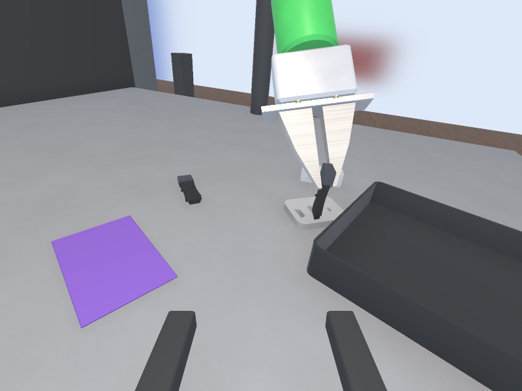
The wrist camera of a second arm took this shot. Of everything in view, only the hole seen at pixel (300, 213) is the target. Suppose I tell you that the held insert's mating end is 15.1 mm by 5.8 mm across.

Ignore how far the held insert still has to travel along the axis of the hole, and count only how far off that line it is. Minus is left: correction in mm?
-15.4 mm

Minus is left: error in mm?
15.4 mm

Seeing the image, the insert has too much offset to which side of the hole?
The right

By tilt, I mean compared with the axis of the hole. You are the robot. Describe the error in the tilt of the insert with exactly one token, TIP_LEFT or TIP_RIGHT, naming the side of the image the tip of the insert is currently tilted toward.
TIP_LEFT

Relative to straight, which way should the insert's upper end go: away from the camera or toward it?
Its upper end should go away from the camera.

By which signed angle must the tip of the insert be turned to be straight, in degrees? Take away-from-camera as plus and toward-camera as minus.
-5°
